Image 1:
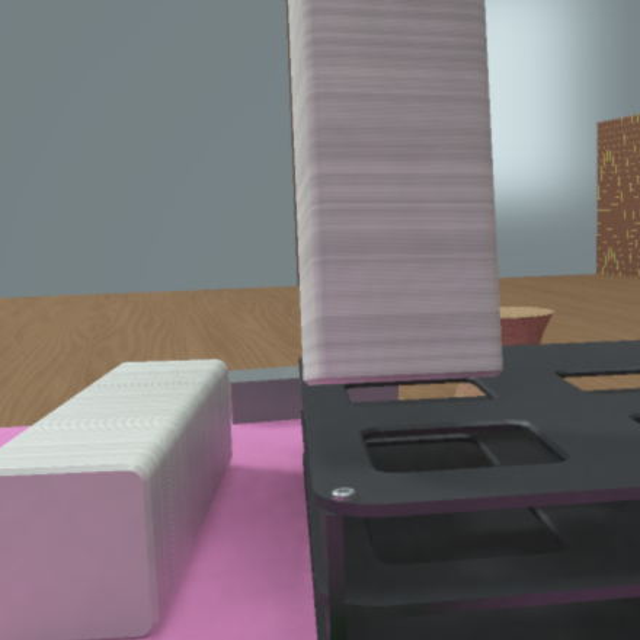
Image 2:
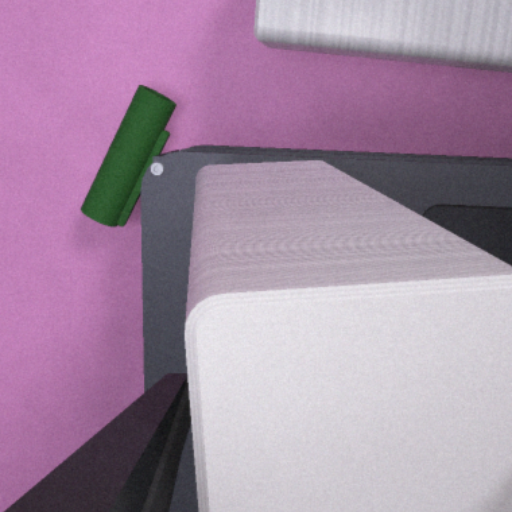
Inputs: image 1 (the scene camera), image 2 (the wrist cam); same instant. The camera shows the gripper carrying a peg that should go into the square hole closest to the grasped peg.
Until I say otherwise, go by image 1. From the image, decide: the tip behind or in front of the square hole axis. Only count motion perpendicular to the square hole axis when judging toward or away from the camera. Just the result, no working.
in front
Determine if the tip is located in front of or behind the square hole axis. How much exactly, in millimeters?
2 mm in front
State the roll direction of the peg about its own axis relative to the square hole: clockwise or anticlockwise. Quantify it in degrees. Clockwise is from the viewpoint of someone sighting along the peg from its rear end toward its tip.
4 deg anticlockwise
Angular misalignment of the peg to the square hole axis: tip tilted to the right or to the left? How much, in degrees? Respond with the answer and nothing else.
1 deg right
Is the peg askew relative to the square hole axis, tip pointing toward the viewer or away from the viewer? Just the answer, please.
toward
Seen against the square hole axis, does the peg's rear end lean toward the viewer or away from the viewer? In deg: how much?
10 deg away
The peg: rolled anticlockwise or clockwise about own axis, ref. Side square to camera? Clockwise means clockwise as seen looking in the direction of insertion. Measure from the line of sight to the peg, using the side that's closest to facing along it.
anticlockwise
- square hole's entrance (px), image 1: x=458, y=443
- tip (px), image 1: x=398, y=381
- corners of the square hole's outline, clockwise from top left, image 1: x=361, y=428, x=523, y=419, x=572, y=461, x=377, y=473
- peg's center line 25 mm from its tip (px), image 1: x=393, y=268
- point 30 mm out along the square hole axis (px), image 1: x=456, y=311
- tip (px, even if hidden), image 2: x=266, y=229
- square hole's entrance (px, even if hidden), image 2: x=269, y=263
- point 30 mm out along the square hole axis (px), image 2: x=259, y=285
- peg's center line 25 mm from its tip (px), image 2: x=274, y=246
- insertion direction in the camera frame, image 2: [0.04, -0.25, 0.97]
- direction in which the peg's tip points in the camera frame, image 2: [-0.14, -0.26, 0.96]
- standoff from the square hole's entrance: 15 mm
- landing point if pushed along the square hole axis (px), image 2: x=271, y=221
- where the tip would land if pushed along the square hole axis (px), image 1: x=399, y=446
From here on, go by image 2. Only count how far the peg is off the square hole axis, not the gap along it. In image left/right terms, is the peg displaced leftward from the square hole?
No
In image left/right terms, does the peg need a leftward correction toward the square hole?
Yes
